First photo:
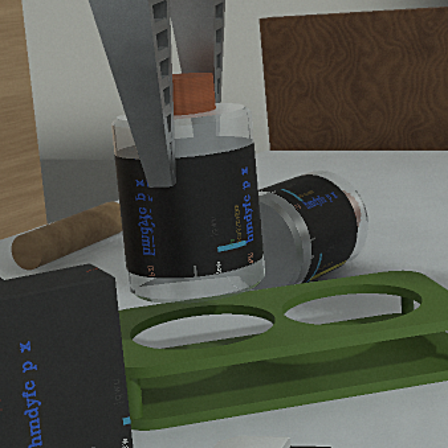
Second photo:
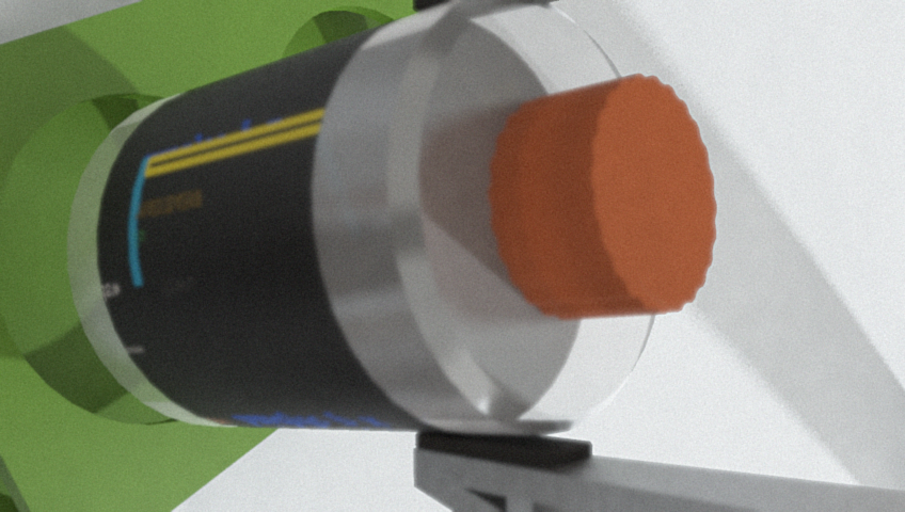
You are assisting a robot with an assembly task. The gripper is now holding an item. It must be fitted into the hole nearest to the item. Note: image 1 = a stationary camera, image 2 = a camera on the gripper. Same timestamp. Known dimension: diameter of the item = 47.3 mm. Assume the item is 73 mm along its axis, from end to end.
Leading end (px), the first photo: (197,285)
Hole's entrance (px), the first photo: (202,325)
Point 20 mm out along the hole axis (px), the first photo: (197,270)
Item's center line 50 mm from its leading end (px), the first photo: (184,143)
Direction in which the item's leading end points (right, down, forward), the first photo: [0.08, 0.99, 0.15]
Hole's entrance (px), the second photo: (154,257)
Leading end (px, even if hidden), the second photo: (214,259)
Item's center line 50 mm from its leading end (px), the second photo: (479,220)
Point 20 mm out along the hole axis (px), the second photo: (234,244)
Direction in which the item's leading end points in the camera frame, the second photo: [-0.75, 0.09, 0.66]
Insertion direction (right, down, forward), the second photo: [-0.75, 0.09, 0.66]
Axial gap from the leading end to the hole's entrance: 15.1 mm
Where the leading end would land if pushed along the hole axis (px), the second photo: (155,268)
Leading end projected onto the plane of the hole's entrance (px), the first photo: (201,327)
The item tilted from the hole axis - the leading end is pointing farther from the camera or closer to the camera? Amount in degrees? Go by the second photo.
0°
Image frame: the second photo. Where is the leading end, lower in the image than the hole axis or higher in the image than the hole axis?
Lower
